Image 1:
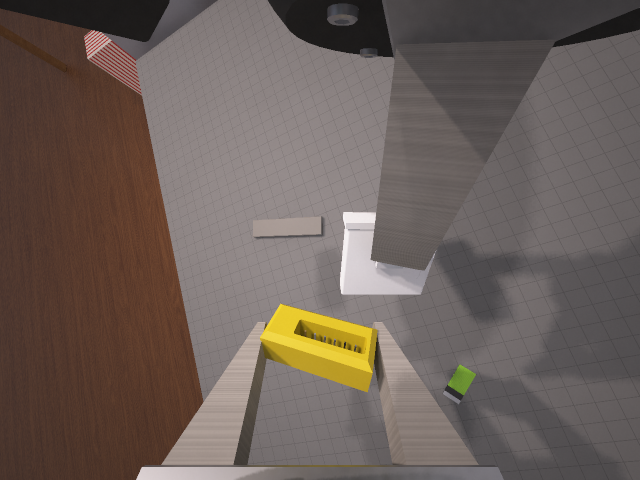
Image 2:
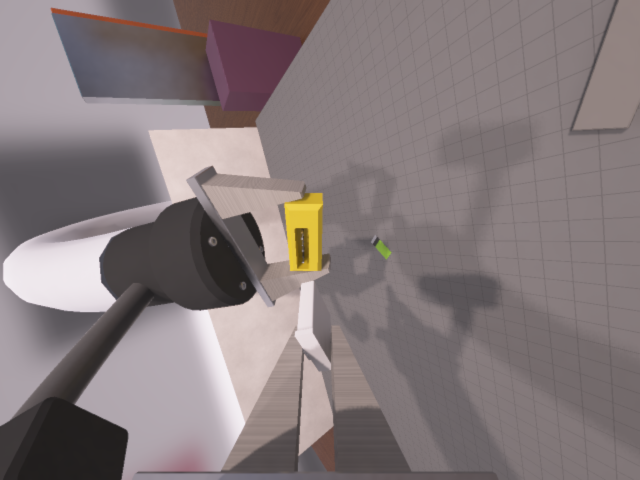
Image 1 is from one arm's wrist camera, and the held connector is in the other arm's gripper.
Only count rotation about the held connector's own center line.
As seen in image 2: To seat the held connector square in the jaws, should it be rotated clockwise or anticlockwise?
clockwise
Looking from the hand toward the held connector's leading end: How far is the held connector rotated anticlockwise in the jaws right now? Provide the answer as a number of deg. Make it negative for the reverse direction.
19
